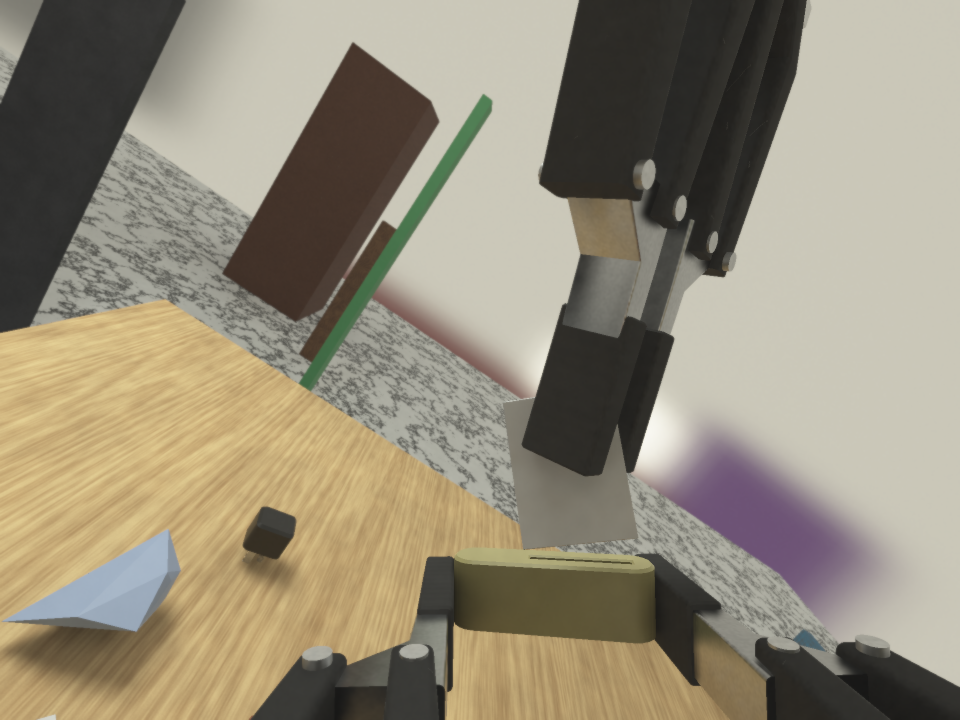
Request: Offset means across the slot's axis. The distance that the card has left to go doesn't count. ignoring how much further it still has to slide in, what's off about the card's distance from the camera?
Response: it's too close
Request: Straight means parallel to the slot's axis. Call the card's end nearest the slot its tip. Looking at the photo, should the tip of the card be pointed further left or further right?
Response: It should be pointed further left.
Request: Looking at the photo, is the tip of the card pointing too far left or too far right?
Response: It's pointing too far right.
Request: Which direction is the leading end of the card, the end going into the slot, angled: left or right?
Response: right
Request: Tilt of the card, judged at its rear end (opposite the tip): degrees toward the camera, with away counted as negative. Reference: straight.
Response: -5.1°
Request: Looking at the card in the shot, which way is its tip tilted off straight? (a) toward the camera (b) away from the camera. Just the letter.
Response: a
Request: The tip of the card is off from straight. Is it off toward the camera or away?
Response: toward
